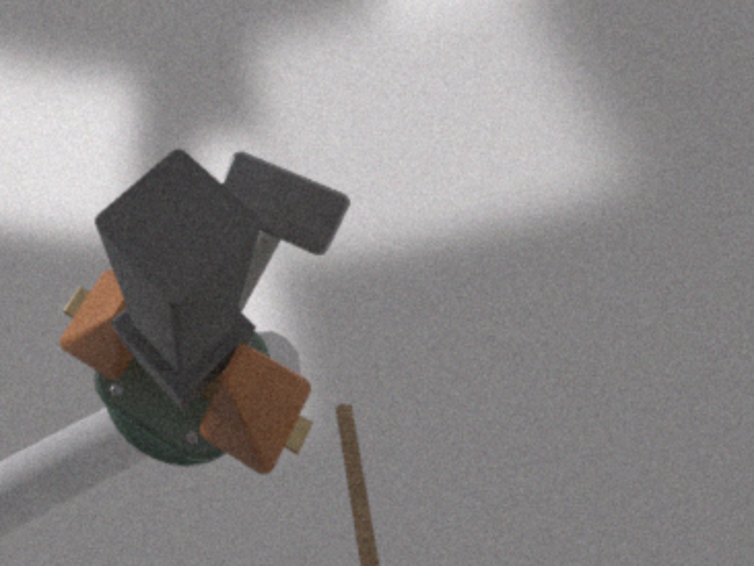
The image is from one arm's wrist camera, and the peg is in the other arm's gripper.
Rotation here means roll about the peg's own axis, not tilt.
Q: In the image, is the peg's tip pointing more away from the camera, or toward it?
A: toward
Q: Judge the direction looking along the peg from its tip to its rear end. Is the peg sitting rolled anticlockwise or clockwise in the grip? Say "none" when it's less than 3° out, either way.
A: clockwise
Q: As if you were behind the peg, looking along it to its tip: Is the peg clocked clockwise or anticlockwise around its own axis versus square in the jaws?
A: anticlockwise
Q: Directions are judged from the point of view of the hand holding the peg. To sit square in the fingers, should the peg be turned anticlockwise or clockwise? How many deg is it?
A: clockwise, 17°
